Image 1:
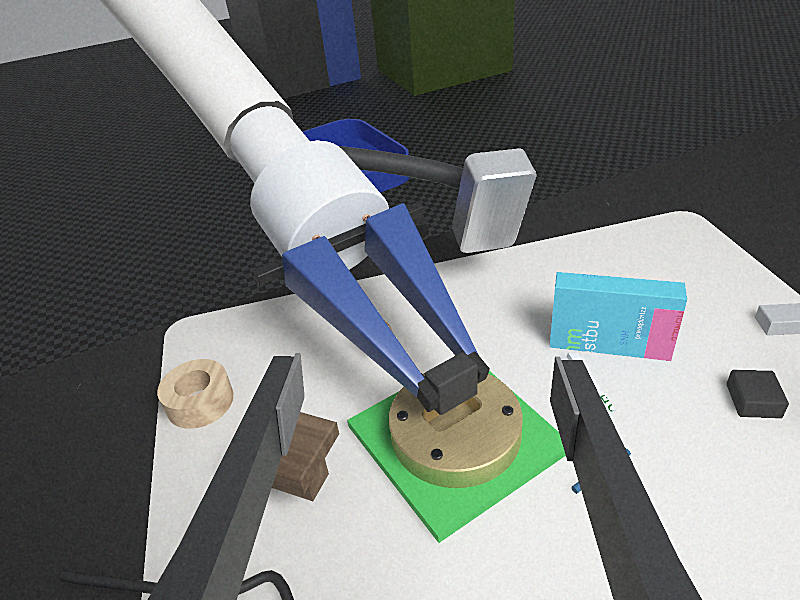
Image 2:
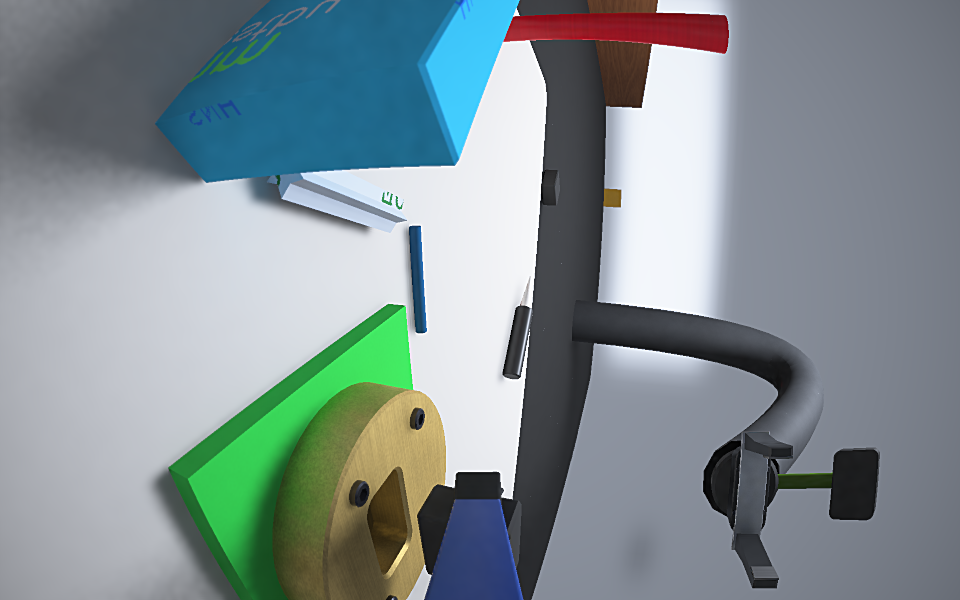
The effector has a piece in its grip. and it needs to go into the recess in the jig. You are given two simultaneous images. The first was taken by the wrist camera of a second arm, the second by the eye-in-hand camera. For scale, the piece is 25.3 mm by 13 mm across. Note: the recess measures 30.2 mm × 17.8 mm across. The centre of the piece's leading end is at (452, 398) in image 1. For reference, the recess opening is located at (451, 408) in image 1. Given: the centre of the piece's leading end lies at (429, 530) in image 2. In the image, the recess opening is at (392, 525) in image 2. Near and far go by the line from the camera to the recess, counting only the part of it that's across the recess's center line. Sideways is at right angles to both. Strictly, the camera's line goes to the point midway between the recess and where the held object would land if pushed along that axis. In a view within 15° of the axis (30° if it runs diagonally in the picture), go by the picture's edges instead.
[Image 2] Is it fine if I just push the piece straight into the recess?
Yes. It's lined up and straight, so slide it straight in.
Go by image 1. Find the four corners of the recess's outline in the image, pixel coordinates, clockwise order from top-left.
(419, 411), (462, 385), (483, 405), (438, 432)
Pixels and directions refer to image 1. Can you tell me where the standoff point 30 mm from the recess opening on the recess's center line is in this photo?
(449, 369)
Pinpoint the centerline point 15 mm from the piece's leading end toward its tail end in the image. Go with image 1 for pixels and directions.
(451, 378)
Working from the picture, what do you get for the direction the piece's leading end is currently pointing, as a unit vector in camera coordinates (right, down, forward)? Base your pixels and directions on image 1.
[0.08, 0.78, 0.62]
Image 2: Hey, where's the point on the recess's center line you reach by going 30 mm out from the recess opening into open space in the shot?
(500, 552)
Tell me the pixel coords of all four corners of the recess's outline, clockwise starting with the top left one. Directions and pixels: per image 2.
(399, 464), (412, 537), (386, 581), (367, 509)
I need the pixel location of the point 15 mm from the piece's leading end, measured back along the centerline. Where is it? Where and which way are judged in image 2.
(484, 543)
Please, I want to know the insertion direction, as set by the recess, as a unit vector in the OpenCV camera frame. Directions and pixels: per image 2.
[-0.96, -0.09, 0.28]
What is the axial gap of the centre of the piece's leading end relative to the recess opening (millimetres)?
10.1
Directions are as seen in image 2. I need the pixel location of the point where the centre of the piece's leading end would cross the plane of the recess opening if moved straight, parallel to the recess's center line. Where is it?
(395, 520)
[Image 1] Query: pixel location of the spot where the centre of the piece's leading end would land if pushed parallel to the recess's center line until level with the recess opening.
(453, 410)
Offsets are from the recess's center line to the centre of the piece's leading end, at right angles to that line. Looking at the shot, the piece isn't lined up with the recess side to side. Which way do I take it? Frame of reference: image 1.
Left
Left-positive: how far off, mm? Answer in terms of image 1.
-1.0 mm
